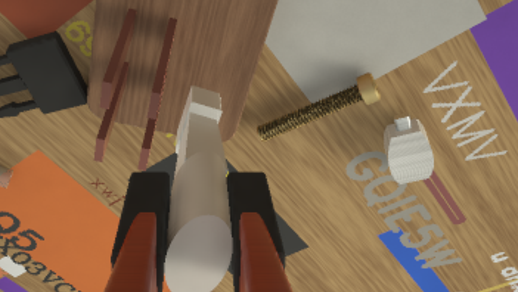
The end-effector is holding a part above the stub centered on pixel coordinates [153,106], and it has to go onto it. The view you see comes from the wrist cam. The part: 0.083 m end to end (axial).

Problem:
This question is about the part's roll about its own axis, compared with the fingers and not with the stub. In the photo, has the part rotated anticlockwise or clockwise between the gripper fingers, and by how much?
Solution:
It has rotated 17° clockwise between the fingers.

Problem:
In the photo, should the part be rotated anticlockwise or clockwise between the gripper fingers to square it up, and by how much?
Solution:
It should be rotated 17° anticlockwise between the fingers.

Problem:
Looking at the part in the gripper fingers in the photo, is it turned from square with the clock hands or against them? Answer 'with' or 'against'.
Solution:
with

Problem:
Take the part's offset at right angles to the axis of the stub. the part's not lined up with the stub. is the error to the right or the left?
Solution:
to the right

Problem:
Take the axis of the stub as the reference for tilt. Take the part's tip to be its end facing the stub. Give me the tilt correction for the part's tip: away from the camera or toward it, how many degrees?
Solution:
Toward the camera, 17°

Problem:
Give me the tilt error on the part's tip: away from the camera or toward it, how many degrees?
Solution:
Away from the camera, 17°

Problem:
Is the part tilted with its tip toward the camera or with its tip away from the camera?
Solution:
It's tilted 17° with its tip away from the camera.

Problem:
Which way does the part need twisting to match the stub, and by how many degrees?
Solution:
Counterclockwise, 5°
